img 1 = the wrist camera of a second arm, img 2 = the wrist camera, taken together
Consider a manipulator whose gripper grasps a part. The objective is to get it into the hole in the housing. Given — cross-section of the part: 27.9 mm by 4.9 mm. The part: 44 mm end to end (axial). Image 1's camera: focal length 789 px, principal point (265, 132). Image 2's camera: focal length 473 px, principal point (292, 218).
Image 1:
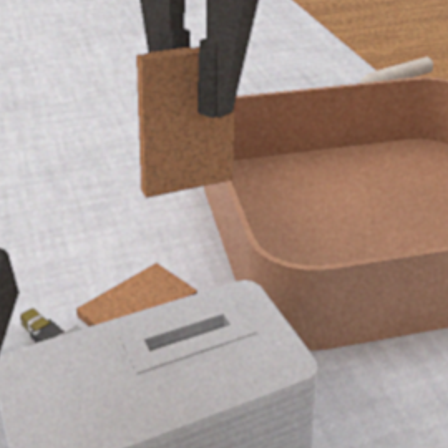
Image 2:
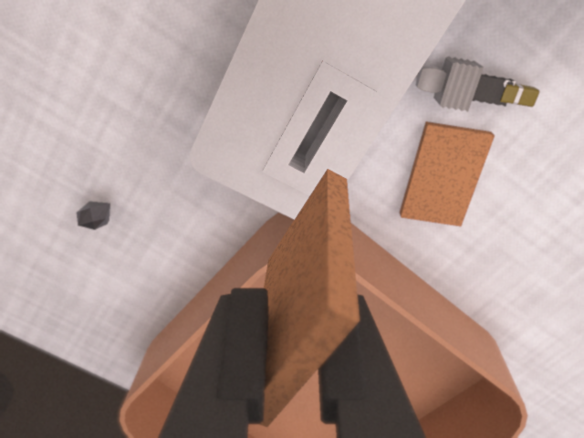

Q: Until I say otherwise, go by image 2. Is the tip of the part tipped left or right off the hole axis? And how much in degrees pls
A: 1° right
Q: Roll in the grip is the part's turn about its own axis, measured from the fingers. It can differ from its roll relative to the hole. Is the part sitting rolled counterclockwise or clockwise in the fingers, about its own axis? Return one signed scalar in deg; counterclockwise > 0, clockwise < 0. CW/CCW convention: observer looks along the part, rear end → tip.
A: -28
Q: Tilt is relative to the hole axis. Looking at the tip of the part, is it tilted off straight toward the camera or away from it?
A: Toward
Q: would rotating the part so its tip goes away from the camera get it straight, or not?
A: yes
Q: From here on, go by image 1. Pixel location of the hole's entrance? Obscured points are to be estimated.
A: (187, 332)
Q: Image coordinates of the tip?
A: (187, 185)
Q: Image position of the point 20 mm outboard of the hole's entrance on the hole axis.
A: (185, 286)
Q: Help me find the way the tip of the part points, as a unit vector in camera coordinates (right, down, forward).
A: [-0.04, 0.89, 0.45]
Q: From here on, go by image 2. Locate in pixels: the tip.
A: (305, 221)
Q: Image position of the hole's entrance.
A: (316, 134)
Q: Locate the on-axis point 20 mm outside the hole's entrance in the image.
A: (316, 155)
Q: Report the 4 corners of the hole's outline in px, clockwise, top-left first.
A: (330, 91), (347, 100), (304, 173), (288, 165)
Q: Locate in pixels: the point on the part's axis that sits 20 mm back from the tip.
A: (301, 275)
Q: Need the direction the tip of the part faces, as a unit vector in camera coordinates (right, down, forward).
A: [0.06, -0.52, 0.85]
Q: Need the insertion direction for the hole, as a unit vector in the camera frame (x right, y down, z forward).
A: [0.05, -0.48, 0.87]
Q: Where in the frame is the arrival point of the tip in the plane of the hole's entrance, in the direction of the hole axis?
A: (309, 135)
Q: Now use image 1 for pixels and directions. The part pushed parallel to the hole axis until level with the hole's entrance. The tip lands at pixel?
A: (193, 334)
